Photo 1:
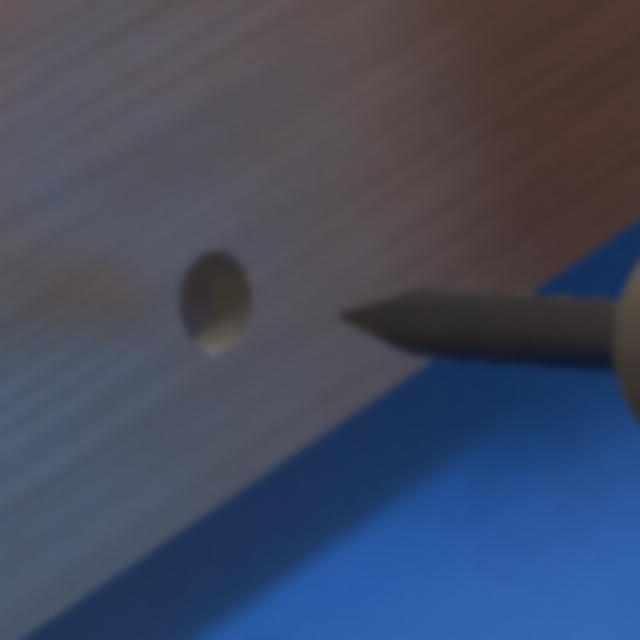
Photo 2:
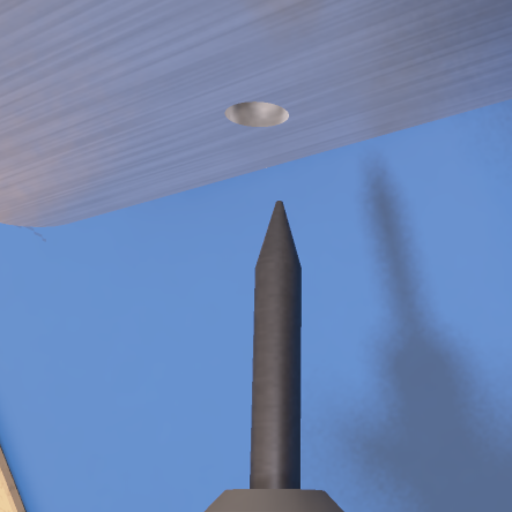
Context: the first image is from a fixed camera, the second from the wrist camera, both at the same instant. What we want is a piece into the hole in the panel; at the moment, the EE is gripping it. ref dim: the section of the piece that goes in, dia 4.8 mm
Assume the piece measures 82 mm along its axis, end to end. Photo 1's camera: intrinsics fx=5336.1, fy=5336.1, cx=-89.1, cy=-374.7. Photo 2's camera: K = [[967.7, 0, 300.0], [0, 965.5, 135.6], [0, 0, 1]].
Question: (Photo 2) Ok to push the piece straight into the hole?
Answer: No. Move the piece 2.7 mm left. Then push it straight in.
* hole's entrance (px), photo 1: (215, 300)
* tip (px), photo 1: (343, 316)
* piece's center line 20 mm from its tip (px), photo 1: (560, 332)
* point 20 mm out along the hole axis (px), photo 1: (420, 314)
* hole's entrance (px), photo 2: (256, 114)
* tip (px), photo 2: (279, 201)
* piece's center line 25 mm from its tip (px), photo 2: (275, 450)
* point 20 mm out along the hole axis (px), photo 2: (249, 295)
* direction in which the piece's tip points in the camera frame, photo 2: [0.01, -0.93, 0.37]
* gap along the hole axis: 10.0 mm
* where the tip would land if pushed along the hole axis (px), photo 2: (281, 114)
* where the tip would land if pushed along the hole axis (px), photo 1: (242, 309)
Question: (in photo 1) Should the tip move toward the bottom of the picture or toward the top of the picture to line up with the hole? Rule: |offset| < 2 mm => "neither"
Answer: neither
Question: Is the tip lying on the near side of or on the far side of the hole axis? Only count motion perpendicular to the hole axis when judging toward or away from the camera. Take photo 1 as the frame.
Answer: far side
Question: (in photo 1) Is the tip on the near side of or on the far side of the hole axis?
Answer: far side
